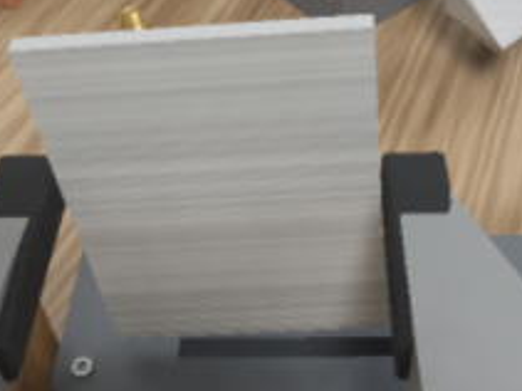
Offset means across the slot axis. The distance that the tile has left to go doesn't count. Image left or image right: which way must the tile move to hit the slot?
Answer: Image right

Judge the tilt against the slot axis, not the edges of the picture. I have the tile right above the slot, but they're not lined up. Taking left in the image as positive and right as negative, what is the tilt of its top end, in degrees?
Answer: 4°

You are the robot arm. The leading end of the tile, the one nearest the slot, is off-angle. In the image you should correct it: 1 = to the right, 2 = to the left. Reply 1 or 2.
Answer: 2

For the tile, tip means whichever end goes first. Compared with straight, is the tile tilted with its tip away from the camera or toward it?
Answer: It's tilted with its tip toward the camera.

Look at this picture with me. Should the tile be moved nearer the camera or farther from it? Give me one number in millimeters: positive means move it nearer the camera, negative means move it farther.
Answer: +2.1 mm

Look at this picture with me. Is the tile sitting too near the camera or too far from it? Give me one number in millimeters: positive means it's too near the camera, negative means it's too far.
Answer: -2.1 mm

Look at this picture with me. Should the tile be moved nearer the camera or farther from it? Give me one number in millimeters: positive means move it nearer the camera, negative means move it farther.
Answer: +2.1 mm
